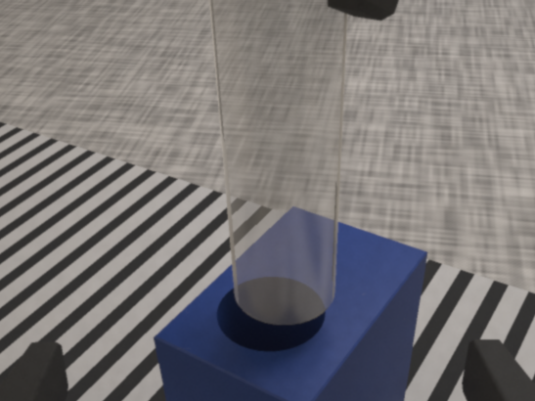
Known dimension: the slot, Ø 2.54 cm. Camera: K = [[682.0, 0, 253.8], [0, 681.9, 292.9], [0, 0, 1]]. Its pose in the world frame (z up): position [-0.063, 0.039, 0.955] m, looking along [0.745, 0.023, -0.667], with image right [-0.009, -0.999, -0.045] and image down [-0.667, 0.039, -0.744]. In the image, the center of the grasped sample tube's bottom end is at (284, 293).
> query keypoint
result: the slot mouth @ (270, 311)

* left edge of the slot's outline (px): (216, 313)
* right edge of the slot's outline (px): (325, 310)
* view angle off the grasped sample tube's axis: 48°
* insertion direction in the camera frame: [0.04, 0.74, 0.67]
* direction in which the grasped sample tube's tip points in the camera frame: [0.04, 0.74, 0.67]
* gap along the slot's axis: 8 mm
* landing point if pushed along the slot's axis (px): (285, 317)
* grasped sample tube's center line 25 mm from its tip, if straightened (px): (282, 199)
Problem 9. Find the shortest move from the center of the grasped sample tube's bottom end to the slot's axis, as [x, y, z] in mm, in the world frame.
[2.0, 3.2, 0.0]
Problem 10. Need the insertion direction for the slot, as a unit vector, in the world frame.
[0.00, 0.00, -1.00]
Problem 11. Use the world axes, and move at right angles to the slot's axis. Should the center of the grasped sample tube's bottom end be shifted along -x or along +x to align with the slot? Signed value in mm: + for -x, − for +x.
-2
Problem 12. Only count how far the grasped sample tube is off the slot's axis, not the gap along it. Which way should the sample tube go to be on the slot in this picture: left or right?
left
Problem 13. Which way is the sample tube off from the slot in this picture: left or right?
right
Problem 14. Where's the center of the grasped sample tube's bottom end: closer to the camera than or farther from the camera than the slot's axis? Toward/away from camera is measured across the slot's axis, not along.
closer
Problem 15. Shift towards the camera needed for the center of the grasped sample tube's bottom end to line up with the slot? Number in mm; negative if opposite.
-2
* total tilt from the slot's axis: 0°
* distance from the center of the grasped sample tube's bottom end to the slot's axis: 4 mm
